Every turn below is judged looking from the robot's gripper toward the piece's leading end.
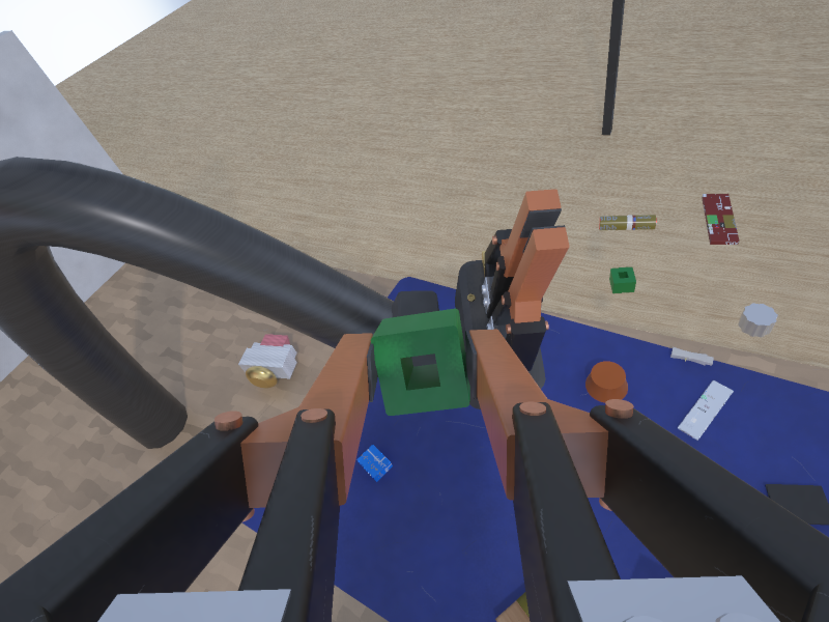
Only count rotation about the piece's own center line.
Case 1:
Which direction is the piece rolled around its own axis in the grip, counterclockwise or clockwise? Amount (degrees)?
8° counterclockwise
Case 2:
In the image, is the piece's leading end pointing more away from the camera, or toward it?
Away
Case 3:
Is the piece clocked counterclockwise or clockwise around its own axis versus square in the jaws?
Counterclockwise
